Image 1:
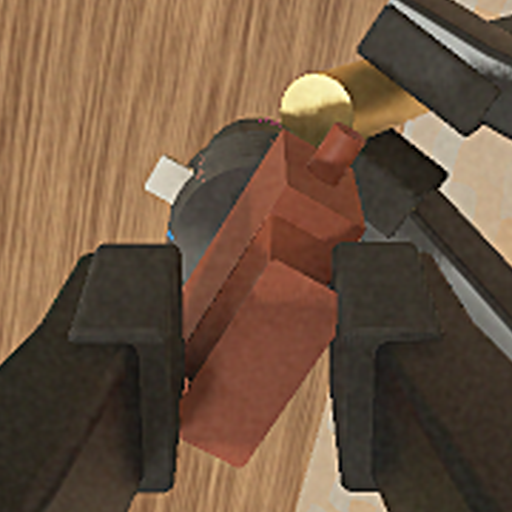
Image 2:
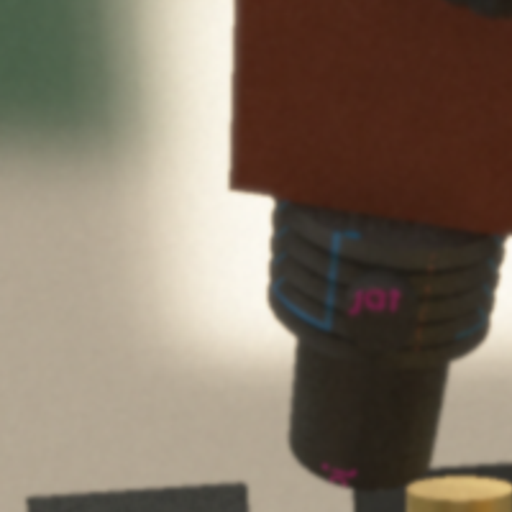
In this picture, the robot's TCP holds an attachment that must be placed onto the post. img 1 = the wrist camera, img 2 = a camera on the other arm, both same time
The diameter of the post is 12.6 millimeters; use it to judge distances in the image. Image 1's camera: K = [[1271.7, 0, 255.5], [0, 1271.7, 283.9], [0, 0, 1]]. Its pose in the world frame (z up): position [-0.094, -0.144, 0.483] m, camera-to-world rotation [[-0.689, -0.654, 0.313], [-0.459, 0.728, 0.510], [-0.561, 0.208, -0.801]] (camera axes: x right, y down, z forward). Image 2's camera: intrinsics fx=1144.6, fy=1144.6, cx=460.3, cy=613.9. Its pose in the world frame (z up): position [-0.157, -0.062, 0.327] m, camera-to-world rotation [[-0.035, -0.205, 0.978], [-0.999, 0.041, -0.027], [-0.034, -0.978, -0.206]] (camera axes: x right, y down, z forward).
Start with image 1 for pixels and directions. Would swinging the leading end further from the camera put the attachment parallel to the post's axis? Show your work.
Leading end at (255, 170)
50 mm back along its center line: (256, 300)
If it were straight, that would be at (68, 244)
The difference has a component of 126.6 px nearer to the camera
At about 6.61 px/mm, that's 126.6 / 6.61 = 19.2 mm
Its rear end leans asin(19.2 / 50) = 23° that way, so its leading end points further from the camera
Answer: No
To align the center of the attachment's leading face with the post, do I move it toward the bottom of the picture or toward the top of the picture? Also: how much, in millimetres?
Up, 4.7 mm
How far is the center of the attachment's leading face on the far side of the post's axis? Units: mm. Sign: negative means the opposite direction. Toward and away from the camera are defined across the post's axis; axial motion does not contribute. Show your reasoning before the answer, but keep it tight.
Image 1: leading end at (255, 170), post at (316, 115)
Image 2: leading end at (361, 445), post at (460, 488)
Let g be the gap along the axis, d the offset away from image 1's camera, and s the offset downward in image 1
s ≈ 4.7 mm
In image 1 it looks 11.8 mm out along the axis: 0.45 g + 0.89 d - 0.02 s = 11.8
In image 2 it looks 5.1 mm out along the axis: 0.98 g + 0.11 d - 0.18 s = 5.1
Solving: g = 4.8 mm, d = 10.9 mm
Answer: 10.9
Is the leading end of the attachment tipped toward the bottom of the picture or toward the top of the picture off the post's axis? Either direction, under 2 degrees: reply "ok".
Up
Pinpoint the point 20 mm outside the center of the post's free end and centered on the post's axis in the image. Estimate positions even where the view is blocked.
(257, 135)
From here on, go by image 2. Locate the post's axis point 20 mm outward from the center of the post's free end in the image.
(459, 314)
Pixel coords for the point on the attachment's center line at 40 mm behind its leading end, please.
(406, 109)
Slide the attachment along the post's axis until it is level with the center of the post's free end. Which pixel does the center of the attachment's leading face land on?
(362, 485)
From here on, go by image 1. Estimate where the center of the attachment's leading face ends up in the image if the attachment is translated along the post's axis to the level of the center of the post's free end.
(269, 164)
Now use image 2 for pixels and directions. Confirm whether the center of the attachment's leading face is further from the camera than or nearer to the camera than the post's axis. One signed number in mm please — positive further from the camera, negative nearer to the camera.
2.4
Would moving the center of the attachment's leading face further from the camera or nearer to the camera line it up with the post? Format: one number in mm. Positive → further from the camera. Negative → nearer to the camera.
-2.4
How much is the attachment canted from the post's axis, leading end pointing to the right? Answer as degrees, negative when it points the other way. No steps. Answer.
-9
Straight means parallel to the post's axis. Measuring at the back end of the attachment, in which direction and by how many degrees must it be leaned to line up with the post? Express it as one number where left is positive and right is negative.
+9°
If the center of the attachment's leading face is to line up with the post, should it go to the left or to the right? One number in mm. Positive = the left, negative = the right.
-11.7
